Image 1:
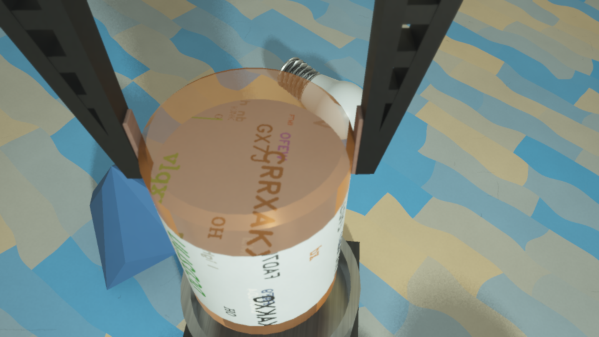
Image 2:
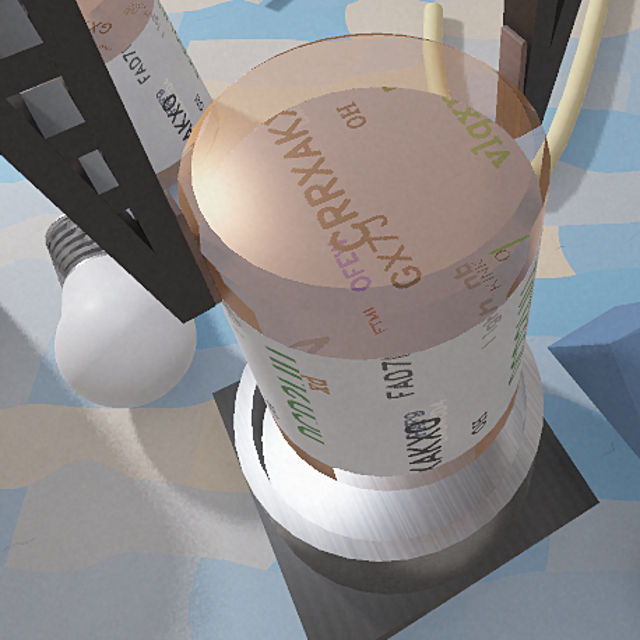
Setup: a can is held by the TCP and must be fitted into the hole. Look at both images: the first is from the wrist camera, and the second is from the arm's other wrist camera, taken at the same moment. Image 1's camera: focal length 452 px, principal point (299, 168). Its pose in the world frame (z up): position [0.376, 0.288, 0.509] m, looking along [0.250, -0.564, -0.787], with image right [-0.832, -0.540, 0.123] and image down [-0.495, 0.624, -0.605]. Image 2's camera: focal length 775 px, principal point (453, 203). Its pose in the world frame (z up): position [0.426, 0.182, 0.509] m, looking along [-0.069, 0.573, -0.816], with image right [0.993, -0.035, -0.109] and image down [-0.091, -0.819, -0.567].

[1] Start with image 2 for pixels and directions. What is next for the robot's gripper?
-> It's lined up and straight, so guide it straight in.
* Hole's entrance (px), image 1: (270, 280)
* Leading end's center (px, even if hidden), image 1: (264, 263)
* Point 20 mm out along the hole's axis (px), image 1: (267, 249)
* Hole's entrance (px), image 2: (389, 396)
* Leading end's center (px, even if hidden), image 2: (394, 368)
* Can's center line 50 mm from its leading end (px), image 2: (369, 182)
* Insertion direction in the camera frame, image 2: [0.00, 0.62, 0.79]
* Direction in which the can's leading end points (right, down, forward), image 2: [0.00, 0.62, 0.79]
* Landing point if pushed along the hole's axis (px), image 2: (397, 394)
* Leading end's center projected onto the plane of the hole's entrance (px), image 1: (266, 278)
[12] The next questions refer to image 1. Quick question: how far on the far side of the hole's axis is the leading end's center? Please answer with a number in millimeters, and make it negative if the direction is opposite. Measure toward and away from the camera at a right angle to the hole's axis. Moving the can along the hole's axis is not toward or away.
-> +0.7
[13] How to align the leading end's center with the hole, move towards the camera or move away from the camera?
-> Towards
